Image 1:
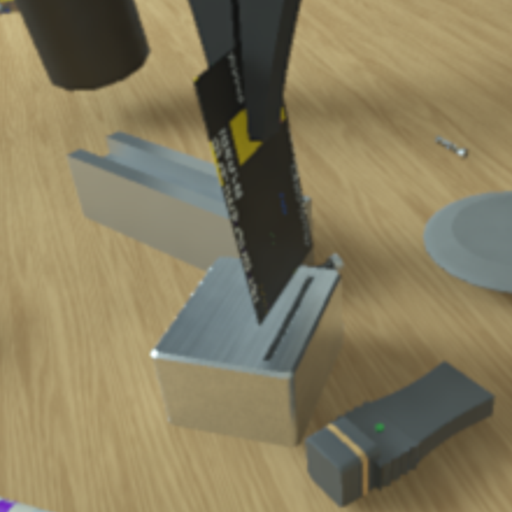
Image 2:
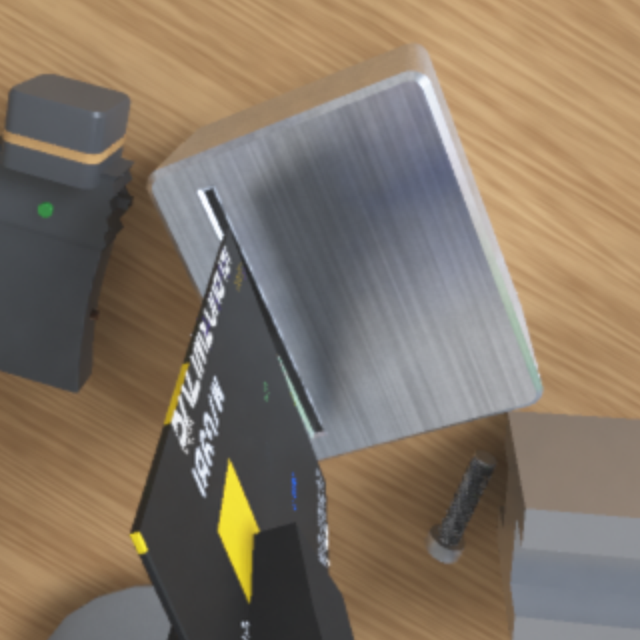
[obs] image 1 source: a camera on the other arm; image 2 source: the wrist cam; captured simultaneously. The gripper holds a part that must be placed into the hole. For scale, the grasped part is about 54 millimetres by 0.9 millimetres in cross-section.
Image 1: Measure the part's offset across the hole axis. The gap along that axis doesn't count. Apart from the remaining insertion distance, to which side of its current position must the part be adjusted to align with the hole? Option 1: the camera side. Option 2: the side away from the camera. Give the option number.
1
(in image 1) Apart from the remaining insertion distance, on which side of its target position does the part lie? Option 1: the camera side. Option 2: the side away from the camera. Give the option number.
2
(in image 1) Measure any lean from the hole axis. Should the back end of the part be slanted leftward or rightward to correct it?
It should be slanted rightward.
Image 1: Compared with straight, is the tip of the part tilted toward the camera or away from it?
The tip is tilted 3° toward the camera.
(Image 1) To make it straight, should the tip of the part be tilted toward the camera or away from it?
The tip should be tilted 3° away from the camera.
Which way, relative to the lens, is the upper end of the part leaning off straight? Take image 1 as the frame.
Away from the lens
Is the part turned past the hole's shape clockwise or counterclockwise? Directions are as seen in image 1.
clockwise
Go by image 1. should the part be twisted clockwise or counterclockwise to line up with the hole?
counterclockwise
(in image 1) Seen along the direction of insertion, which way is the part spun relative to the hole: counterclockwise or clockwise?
It's spun clockwise.
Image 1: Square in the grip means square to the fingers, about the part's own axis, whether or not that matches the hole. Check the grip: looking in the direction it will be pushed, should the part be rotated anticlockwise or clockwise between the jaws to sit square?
It should be rotated anticlockwise between the jaws.
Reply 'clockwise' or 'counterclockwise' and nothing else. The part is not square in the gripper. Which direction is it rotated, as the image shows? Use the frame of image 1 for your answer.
clockwise
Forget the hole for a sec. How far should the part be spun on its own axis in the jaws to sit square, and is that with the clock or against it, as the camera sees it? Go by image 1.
3 degrees against the clock
